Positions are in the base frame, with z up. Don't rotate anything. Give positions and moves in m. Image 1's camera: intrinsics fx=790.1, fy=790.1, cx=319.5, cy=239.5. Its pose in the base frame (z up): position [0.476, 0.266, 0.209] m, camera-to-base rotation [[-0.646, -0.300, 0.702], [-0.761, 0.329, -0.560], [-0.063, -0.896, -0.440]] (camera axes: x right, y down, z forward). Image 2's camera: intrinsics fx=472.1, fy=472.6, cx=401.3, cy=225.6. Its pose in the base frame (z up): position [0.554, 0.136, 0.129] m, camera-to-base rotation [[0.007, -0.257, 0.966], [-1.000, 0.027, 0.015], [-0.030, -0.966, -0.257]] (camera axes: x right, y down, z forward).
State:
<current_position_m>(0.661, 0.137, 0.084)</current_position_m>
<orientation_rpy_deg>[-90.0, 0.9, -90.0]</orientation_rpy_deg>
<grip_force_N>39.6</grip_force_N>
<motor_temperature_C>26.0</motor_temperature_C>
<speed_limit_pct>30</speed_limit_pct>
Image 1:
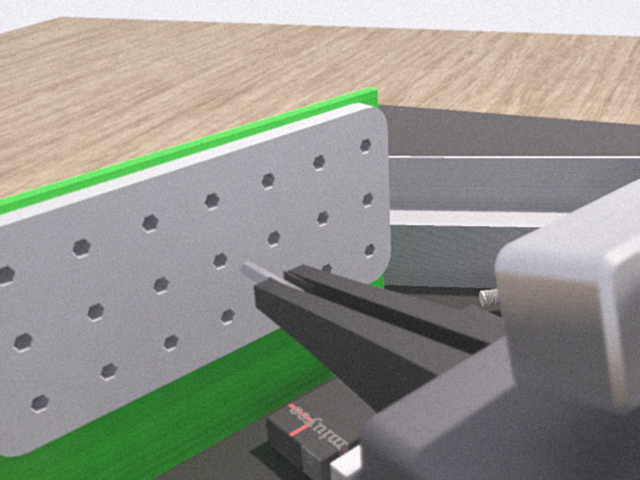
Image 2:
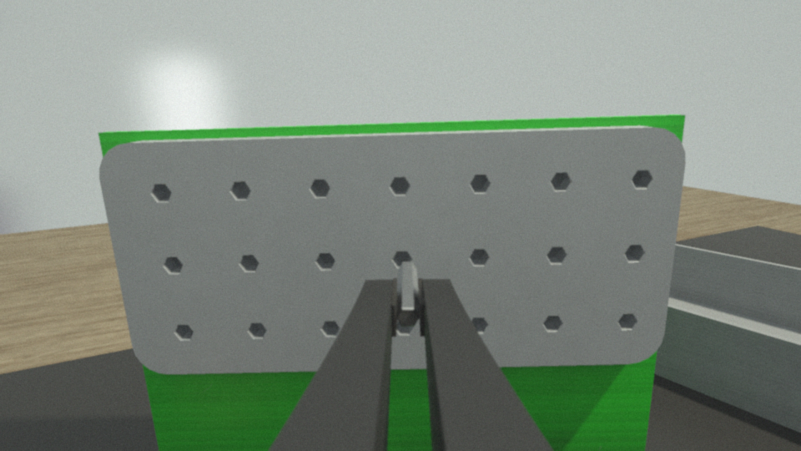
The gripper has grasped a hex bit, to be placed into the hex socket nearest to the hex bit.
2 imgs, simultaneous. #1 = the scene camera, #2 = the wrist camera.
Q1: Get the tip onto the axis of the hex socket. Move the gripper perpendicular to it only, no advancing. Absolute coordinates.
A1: (0.661, 0.139, 0.082)

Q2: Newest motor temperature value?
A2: 26.0 C
